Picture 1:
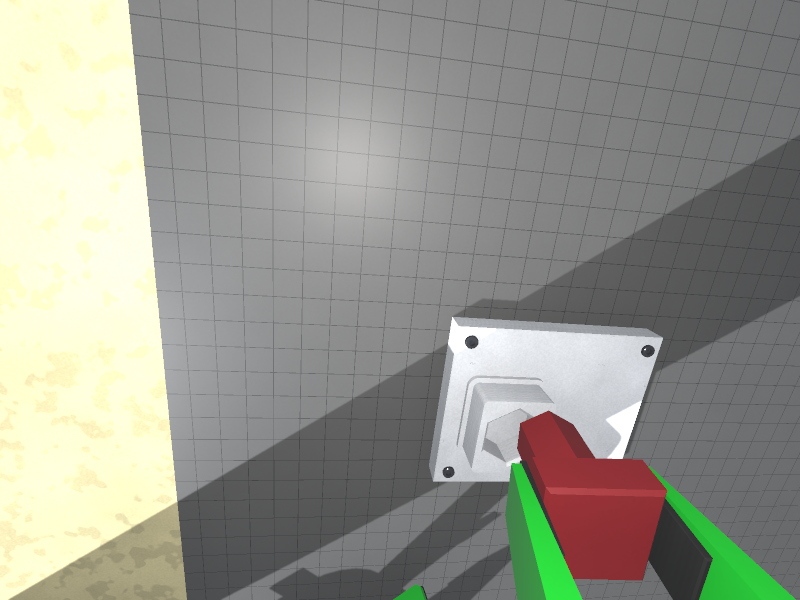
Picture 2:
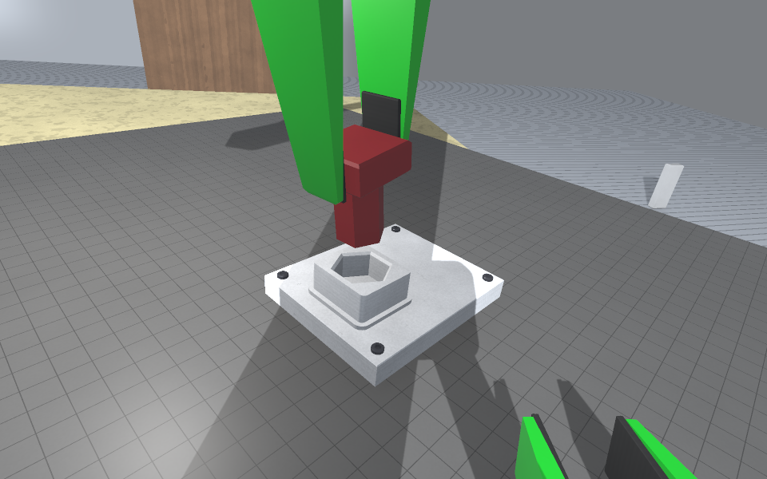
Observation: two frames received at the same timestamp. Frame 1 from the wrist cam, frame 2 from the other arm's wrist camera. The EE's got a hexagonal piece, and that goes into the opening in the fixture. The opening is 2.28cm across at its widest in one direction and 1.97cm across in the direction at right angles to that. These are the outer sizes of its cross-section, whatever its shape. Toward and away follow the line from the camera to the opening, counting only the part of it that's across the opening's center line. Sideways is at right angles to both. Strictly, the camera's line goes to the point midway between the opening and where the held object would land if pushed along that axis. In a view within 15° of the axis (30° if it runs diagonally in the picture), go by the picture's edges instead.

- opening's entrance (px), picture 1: (513, 438)
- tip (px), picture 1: (544, 436)
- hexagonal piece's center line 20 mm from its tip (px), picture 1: (567, 481)
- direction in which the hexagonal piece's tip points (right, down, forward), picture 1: [0.02, -0.31, 0.95]
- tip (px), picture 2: (360, 233)
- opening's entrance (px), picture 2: (362, 266)
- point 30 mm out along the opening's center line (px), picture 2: (367, 196)
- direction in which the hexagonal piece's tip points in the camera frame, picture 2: [0.01, 0.82, 0.57]
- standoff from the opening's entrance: 9.2 mm
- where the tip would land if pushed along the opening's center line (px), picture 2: (359, 253)
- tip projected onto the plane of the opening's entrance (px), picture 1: (532, 419)

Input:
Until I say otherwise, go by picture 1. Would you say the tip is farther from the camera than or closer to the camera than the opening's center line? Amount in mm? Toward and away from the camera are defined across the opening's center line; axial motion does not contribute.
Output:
2.6 mm closer

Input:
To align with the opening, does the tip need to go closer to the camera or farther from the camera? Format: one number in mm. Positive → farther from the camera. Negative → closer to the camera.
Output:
2.6

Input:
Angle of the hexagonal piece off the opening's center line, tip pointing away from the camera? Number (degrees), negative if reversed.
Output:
5

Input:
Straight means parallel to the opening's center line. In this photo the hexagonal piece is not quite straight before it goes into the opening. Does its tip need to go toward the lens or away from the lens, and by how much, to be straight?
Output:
Toward the lens, 5°

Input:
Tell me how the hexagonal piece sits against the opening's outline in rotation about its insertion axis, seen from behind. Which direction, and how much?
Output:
Counterclockwise, 5 degrees

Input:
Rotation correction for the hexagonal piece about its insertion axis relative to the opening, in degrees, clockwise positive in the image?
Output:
+5

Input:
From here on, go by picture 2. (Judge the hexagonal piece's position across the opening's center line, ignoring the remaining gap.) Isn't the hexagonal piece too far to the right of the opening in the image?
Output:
No
